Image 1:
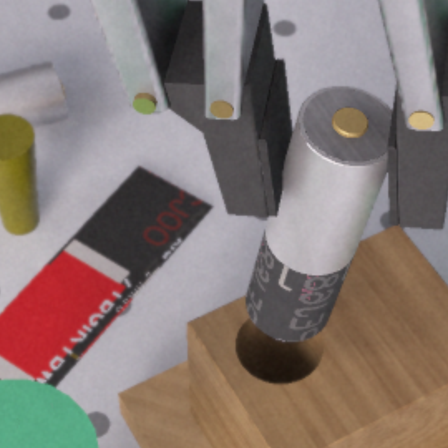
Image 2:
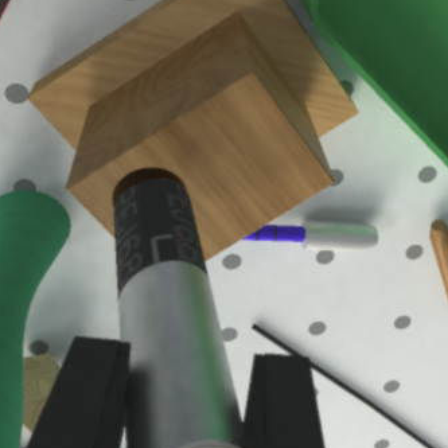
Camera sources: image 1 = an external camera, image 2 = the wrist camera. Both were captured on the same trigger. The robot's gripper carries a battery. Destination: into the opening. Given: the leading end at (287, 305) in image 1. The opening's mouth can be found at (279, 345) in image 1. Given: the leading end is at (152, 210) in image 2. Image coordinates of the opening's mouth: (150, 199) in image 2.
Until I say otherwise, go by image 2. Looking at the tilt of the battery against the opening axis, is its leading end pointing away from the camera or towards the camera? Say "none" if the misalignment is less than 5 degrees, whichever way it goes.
none
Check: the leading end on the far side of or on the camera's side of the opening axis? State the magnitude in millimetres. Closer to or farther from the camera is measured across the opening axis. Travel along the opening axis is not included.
5.0 mm to the camera's side
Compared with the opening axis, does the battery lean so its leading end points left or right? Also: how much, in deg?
8 degrees left
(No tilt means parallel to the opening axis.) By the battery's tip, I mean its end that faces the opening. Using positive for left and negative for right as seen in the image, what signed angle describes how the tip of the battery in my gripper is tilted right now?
8°
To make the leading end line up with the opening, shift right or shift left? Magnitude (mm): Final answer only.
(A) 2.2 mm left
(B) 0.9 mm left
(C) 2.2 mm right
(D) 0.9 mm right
B
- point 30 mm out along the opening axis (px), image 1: (283, 277)
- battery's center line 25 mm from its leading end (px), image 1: (307, 248)
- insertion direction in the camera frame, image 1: [0.02, 0.60, 0.80]
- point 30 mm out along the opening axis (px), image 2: (144, 277)
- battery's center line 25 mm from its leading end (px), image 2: (163, 280)
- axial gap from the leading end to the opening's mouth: 11.2 mm
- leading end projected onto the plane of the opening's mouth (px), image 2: (154, 184)
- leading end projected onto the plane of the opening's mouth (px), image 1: (286, 329)
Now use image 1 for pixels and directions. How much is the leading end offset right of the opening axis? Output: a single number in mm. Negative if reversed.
1.4
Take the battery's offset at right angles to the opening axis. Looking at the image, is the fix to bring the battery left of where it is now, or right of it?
The fix is to bring it left.
